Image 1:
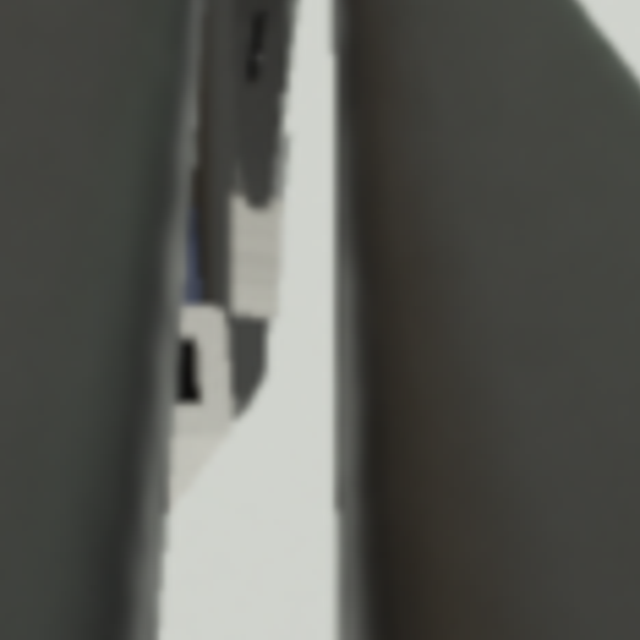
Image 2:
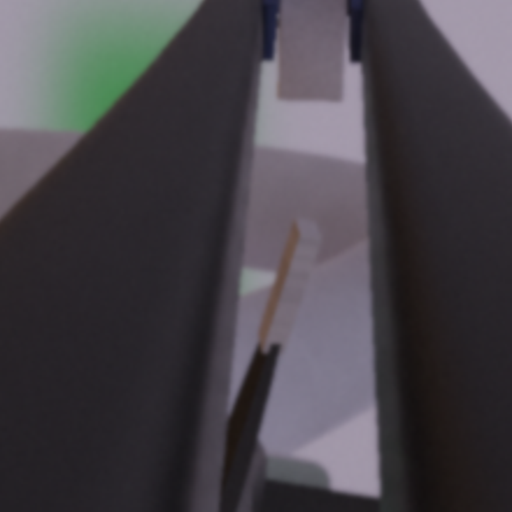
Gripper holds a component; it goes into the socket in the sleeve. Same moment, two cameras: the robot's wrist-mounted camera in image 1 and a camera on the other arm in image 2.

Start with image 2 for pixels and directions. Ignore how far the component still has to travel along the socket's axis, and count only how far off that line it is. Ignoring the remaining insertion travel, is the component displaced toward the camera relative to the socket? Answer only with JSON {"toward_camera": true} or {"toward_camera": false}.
{"toward_camera": false}
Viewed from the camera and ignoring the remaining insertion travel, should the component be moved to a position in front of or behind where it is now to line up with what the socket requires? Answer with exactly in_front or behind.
in_front
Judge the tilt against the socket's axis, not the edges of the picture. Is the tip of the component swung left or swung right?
It's swung right.
